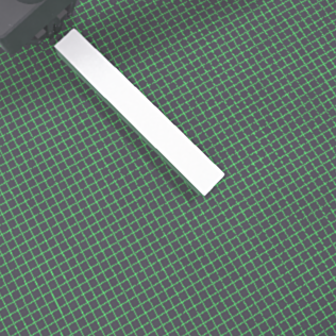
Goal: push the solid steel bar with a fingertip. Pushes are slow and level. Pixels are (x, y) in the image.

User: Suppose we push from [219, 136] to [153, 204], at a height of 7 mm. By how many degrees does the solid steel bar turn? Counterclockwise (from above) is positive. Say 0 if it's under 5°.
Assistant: -40
